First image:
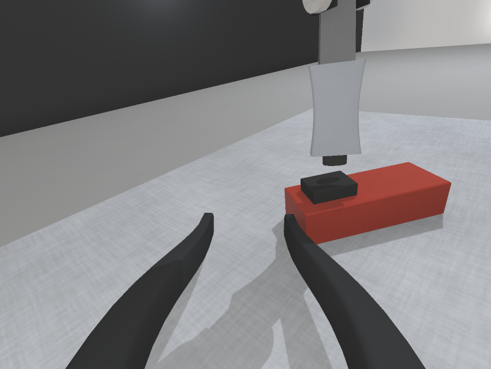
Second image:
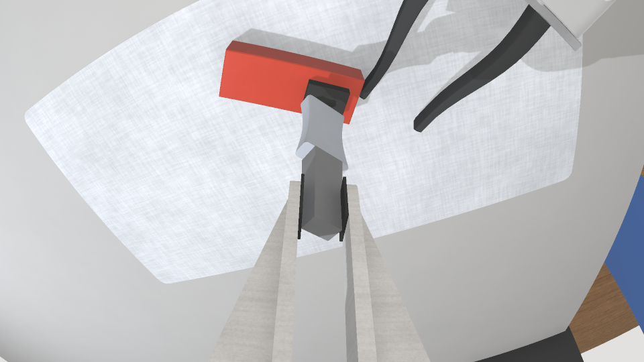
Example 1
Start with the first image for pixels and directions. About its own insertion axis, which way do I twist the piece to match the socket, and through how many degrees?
Counterclockwise, through 21 degrees.
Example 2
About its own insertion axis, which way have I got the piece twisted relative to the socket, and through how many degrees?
Clockwise, through 21 degrees.
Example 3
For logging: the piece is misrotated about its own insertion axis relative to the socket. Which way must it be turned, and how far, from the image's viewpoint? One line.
counterclockwise 21 degrees
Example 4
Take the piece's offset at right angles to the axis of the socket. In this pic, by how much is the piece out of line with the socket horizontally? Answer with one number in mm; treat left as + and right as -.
-2.9 mm
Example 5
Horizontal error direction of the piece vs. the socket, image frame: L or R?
R
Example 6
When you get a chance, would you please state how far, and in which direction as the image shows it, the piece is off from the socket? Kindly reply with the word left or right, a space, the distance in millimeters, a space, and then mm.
right 2.9 mm
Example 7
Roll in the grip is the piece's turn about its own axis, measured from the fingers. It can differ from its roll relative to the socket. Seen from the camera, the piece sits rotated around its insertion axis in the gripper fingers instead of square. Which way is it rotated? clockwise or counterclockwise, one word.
clockwise
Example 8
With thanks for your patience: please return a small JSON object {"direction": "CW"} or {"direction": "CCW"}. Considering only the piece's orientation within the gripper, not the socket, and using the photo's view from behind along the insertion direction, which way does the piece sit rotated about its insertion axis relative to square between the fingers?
{"direction": "CW"}
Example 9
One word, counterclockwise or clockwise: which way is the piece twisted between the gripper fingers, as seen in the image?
clockwise
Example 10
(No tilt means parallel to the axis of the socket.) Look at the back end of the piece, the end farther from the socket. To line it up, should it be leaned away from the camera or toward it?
Toward it
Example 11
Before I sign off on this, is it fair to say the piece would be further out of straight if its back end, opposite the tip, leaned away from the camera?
Yes
